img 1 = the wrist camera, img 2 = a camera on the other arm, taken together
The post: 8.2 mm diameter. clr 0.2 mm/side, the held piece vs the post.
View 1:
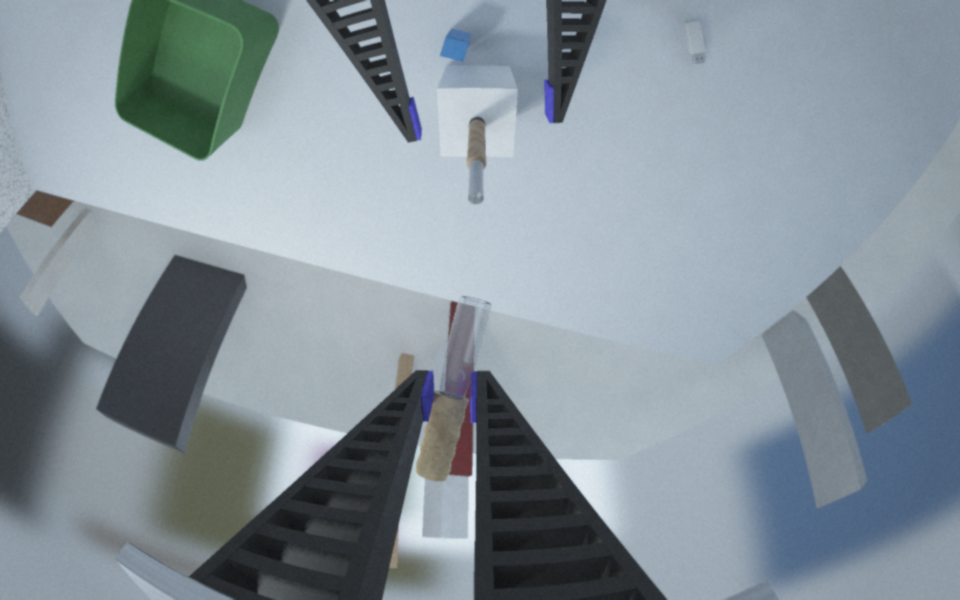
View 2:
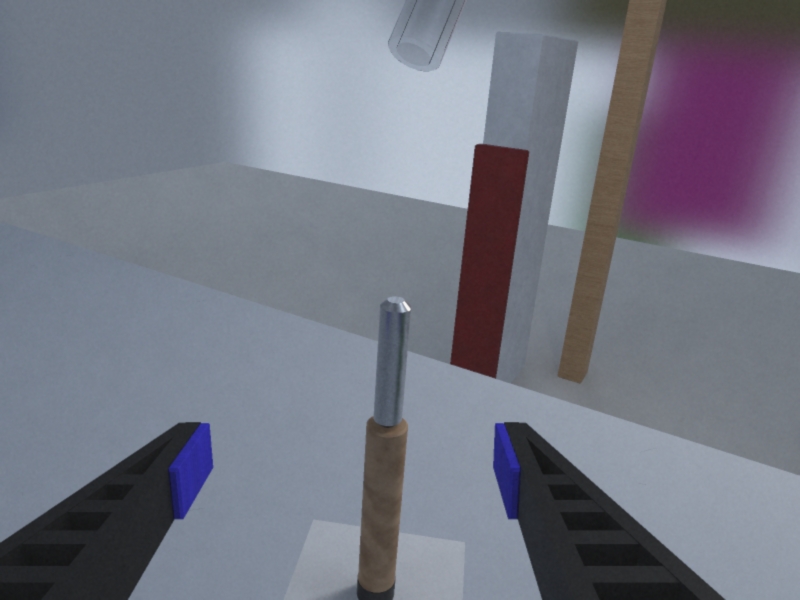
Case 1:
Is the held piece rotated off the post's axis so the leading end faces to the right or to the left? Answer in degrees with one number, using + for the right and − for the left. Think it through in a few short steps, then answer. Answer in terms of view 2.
Leading end at [413, 54]
10 mm back along its center line: [429, 17]
If it were straight, that would be at [417, 7]
The difference has a component of 12.9 px to the right
At about 4.32 px/mm, that's 12.9 / 4.32 = 3.0 mm
Its back end leans asin(3.0 / 10) = 17° that way, so its leading end points to the left
Final answer: -17
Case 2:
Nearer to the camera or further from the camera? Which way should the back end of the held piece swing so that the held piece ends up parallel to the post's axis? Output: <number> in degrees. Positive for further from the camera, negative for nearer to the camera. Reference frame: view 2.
-31
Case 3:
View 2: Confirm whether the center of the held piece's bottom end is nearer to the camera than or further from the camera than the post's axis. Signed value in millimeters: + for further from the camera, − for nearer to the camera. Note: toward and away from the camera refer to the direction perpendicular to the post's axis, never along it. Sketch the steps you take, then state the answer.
View 2: leading end at [413, 54], post at [396, 299]
View 1: leading end at [476, 300], post at [475, 200]
Let g be the gap along the axis, d the offset away from view 2's camera, and s the offset to the right in view 2
s ≈ 0.1 mm
In view 2 it looks 57.4 mm out along the axis: 0.92 g + 0.38 d = 57.4
In view 1 it looks 39.1 mm out along the axis: 0.56 g + 0.82 d + 0.1 s = 39.1
Solving: g = 59.5 mm, d = 7.1 mm
Final answer: 7.1
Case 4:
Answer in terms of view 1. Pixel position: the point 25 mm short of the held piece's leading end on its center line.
[460, 361]
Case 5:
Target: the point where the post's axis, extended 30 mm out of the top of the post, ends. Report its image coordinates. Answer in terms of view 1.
[475, 238]
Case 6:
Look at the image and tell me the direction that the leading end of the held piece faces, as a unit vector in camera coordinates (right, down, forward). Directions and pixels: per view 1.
[0.25, -0.96, 0.12]
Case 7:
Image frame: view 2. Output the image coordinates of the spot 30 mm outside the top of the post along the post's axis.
[404, 185]
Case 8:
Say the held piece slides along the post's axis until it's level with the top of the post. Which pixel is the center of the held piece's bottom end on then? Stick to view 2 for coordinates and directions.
[397, 290]
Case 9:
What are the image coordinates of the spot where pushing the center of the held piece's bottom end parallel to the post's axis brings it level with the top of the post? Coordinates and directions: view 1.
[477, 211]
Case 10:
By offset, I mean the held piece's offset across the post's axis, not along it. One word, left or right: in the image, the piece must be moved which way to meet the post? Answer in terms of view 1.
left
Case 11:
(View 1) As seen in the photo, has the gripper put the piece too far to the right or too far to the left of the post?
It has put it too far to the right.
